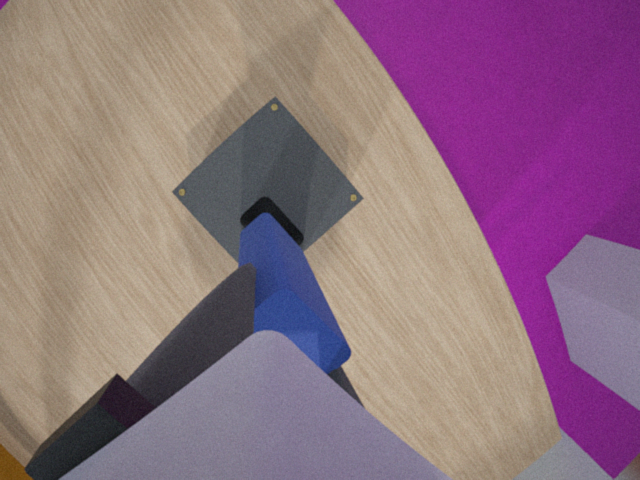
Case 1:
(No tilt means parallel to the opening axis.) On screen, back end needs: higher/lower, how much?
Higher, 5°
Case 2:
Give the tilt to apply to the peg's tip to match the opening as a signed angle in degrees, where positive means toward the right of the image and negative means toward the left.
+4°
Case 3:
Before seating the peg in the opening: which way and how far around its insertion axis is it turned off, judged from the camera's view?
clockwise 2°
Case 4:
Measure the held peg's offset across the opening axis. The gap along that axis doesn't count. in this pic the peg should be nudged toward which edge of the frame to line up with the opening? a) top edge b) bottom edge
a
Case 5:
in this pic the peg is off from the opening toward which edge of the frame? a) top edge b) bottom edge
b
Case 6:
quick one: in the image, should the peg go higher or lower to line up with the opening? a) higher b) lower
a
